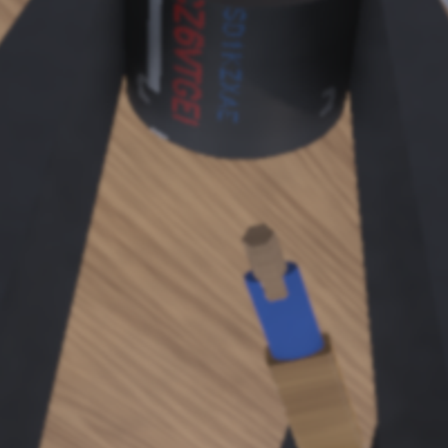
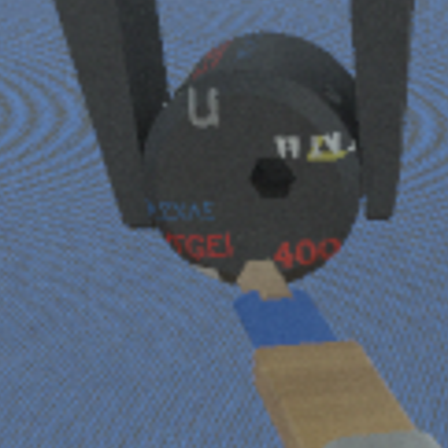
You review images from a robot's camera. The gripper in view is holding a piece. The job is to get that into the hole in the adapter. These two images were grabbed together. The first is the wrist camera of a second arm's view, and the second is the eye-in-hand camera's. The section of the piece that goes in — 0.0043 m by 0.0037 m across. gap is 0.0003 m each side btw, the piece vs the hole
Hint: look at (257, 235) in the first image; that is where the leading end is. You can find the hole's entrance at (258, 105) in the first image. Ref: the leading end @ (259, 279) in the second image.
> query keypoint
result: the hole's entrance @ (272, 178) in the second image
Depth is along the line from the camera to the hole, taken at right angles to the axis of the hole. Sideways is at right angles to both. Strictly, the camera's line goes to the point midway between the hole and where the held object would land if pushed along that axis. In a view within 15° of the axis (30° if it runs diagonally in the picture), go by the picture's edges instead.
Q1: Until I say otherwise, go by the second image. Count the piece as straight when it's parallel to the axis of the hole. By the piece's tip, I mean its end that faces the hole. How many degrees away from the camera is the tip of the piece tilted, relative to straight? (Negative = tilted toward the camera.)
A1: 8.9°
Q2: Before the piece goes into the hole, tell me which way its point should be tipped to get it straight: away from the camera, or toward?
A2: Toward
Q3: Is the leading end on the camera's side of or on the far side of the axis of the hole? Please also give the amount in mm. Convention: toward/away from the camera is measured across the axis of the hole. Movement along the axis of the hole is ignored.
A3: 1.8 mm to the far side
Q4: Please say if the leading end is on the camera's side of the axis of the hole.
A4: no
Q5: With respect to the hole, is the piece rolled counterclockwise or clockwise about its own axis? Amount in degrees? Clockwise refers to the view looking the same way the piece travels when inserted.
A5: 4.8° clockwise
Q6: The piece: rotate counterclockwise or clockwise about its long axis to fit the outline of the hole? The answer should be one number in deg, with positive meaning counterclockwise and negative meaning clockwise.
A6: 4.8
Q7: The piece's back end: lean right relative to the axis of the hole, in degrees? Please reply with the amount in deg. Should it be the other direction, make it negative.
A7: 16.2
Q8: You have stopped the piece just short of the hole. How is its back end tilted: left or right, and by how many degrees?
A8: Right, 16.2°
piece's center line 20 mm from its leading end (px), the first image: (296, 344)
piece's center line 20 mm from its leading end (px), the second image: (304, 359)
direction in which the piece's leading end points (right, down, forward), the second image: [-0.24, -0.50, 0.83]
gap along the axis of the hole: 21.7 mm
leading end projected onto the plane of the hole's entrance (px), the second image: (287, 202)
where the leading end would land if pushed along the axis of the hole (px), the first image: (271, 91)
